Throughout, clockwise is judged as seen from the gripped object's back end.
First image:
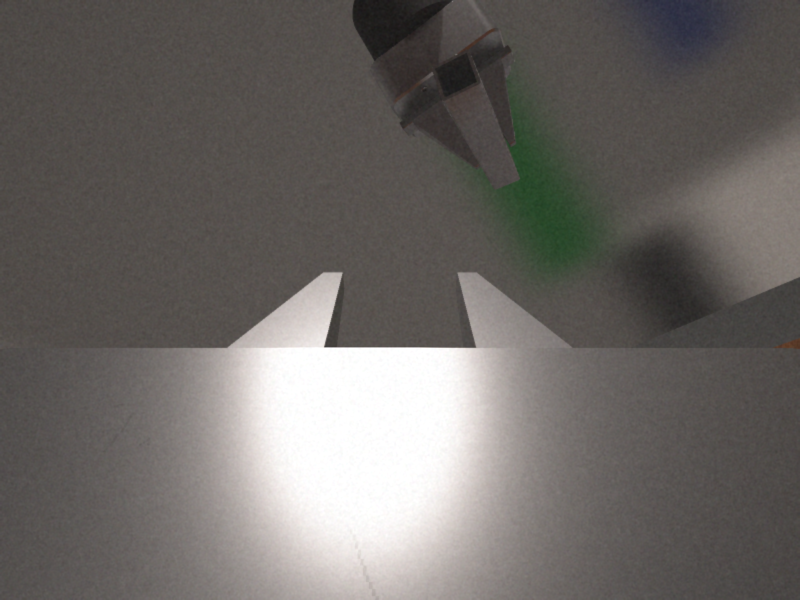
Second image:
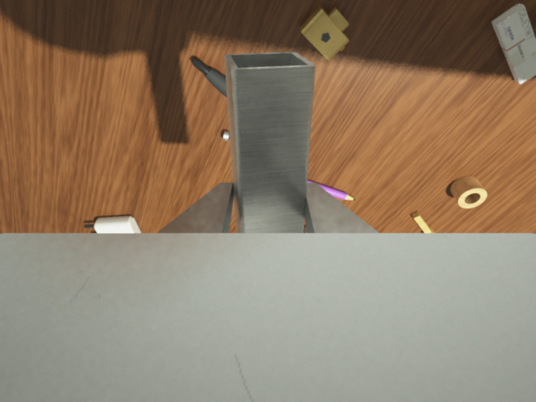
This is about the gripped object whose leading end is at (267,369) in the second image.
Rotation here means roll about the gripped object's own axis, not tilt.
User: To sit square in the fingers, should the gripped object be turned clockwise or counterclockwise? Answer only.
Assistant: Clockwise
